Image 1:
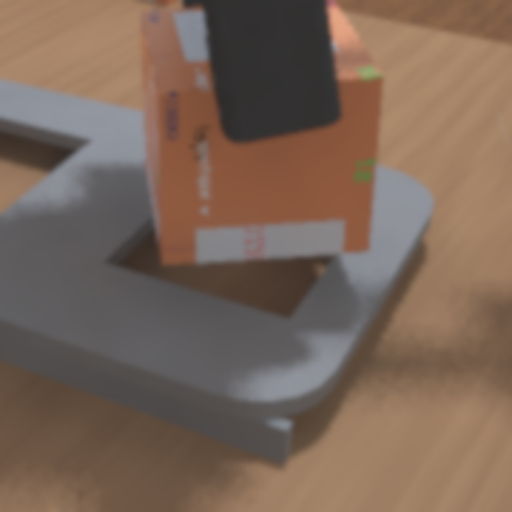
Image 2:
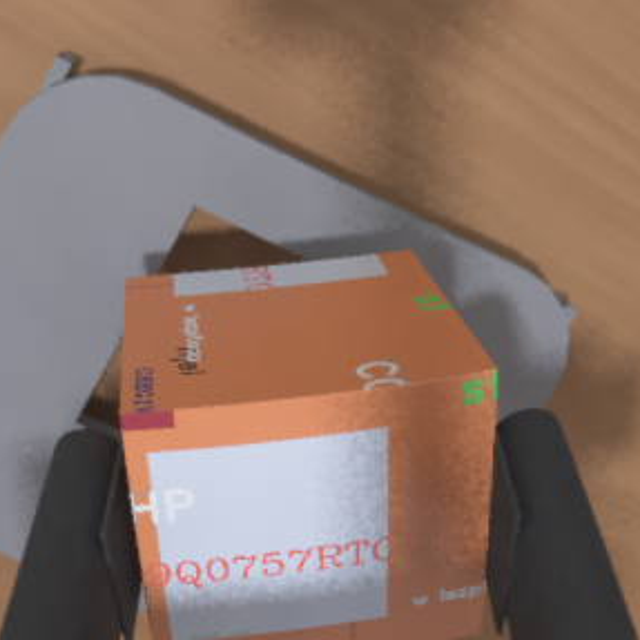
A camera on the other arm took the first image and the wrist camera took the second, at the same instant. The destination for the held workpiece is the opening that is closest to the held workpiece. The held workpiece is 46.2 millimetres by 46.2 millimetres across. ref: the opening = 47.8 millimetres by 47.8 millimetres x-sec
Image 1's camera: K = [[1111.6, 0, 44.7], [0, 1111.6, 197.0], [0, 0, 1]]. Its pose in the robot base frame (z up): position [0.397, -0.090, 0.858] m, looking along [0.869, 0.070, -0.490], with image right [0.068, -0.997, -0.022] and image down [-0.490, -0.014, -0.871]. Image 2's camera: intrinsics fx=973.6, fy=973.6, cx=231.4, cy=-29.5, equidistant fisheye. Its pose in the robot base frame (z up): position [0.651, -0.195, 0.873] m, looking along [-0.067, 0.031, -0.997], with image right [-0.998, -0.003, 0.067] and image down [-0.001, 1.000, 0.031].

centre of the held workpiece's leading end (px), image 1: (248, 206)
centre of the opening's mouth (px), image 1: (233, 243)
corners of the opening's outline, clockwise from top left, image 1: (103, 262), (187, 181), (356, 224), (289, 319)
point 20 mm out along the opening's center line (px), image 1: (238, 172)
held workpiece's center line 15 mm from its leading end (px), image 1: (249, 152)
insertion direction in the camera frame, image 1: [0.02, 0.87, 0.49]
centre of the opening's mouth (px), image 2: (251, 372)
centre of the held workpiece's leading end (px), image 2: (277, 388)
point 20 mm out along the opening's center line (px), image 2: (262, 424)
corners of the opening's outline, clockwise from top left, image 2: (194, 205), (428, 313), (302, 515), (74, 422)
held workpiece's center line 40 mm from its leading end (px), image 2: (315, 529)
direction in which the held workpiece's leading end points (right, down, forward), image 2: [-0.08, -0.08, 0.99]
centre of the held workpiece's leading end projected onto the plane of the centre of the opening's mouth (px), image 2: (269, 359)
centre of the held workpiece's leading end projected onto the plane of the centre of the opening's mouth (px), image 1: (245, 250)
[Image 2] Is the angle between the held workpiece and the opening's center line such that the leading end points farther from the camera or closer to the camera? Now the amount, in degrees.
closer, 3°
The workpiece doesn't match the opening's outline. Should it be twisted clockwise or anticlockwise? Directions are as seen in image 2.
clockwise
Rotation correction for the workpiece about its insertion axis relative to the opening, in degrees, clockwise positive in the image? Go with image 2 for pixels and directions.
+32
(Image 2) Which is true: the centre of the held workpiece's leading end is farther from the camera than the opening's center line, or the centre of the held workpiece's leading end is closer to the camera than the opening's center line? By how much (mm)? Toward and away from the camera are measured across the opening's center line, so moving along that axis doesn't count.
closer, 2 mm
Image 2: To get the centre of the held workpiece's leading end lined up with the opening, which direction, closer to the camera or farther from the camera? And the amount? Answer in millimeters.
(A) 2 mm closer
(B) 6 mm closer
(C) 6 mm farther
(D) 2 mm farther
D
